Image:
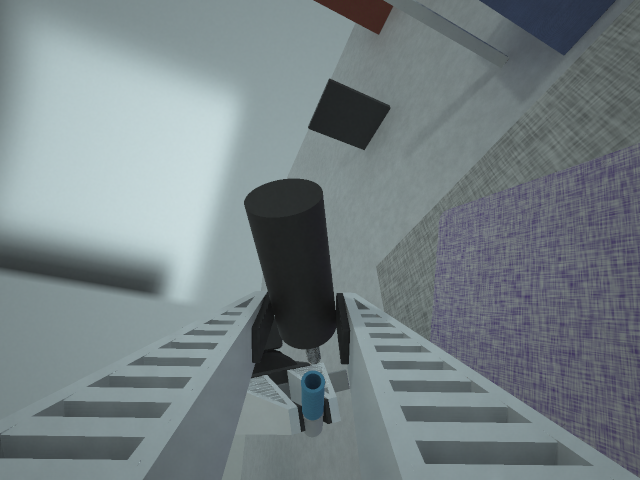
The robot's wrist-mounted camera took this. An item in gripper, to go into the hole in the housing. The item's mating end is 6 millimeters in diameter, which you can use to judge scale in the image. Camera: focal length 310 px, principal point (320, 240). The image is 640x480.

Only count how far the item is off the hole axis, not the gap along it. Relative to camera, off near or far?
Far
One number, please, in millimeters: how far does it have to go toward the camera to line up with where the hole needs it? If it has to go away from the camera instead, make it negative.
+2.4 mm
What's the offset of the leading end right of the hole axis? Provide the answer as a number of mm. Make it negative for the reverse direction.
0.4
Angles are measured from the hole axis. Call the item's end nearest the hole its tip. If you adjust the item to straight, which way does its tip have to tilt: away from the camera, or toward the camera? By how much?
Toward the camera, 2 degrees
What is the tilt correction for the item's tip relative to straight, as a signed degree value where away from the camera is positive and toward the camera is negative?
-2°
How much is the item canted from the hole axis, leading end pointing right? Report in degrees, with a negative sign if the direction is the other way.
7
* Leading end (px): (314, 358)
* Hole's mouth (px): (313, 381)
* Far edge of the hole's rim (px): (313, 373)
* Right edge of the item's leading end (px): (320, 358)
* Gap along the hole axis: 13.3 mm
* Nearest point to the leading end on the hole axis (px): (313, 363)
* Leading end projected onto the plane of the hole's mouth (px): (313, 376)
